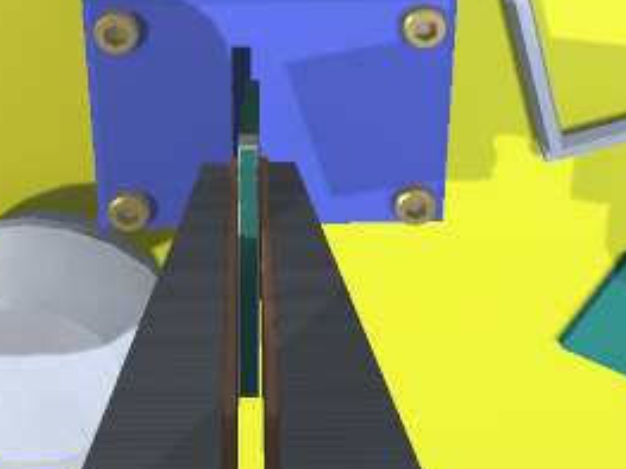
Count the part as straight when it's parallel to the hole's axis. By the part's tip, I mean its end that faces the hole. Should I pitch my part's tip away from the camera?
No.
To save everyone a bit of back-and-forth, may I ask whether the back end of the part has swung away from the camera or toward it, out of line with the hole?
Toward
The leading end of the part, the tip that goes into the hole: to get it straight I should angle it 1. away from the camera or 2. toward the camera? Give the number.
2
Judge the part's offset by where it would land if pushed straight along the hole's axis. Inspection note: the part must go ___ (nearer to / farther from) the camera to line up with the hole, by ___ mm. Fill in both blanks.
Nearer to, 0.7 mm
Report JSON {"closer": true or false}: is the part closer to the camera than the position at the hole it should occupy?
{"closer": false}
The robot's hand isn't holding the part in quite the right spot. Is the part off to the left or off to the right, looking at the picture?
It's off to the right.
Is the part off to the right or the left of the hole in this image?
The right
